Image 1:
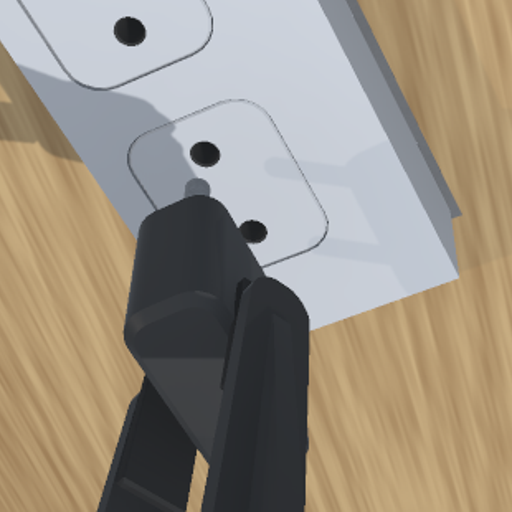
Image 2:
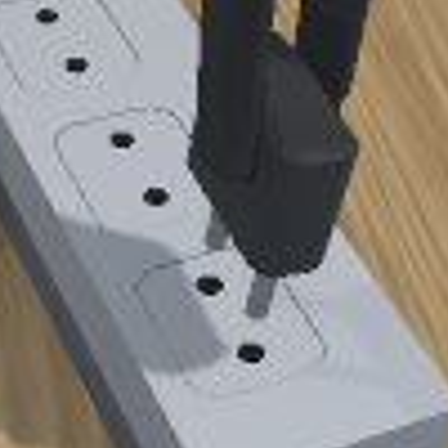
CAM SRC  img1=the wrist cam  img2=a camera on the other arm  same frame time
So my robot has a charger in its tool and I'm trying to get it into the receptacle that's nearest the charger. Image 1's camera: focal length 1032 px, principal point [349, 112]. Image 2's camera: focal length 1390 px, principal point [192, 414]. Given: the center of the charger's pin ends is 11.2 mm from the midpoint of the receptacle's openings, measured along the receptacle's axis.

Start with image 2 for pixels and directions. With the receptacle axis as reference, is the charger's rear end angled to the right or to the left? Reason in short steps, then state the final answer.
Leading end at [234, 278]
30 mm back along its center line: [267, 155]
If it were straight, that would be at [248, 159]
The difference has a component of 18.2 px to the right
At about 5.79 px/mm, that's 18.2 / 5.79 = 3.1 mm
Its rear end leans asin(3.1 / 30) = 6° that way, so its leading end points to the left
Answer: right
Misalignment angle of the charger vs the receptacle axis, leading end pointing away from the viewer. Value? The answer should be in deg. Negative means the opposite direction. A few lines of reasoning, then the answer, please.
Leading end at [234, 278]
30 mm back along its center line: [267, 155]
If it were straight, that would be at [248, 159]
The difference has a component of 7.1 px away from the viewer
At about 3.91 px/mm, that's 7.1 / 3.91 = 1.8 mm
Its rear end leans asin(1.8 / 30) = 3° that way, so its leading end points toward the viewer
Answer: -3
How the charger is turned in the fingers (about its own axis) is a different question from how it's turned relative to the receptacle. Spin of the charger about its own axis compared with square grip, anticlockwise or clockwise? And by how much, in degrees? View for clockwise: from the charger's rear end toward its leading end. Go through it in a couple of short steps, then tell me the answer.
Across its leading end, its midline runs from [224, 280] to [244, 277]
Square in the fingers, that would run from [227, 283] to [241, 273]
So it's rolled about 26° clockwise
Answer: clockwise, 26°
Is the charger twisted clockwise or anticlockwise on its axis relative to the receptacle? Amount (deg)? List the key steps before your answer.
Across its leading end, its midline runs from [224, 280] to [244, 277]
Matched to the receptacle, that would run from [224, 280] to [244, 276]
So it's rolled about 1° clockwise
Answer: clockwise, 1°
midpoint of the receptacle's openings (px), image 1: [229, 194]
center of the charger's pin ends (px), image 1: [222, 228]
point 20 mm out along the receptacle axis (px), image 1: [216, 258]
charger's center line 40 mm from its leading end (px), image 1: [220, 379]
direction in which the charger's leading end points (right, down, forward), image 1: [-0.10, -0.43, 0.90]
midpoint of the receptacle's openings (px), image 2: [229, 318]
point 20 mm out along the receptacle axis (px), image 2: [238, 246]
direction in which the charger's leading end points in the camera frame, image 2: [-0.17, 0.64, 0.75]
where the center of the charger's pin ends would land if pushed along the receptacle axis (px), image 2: [229, 318]
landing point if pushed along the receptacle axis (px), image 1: [229, 194]
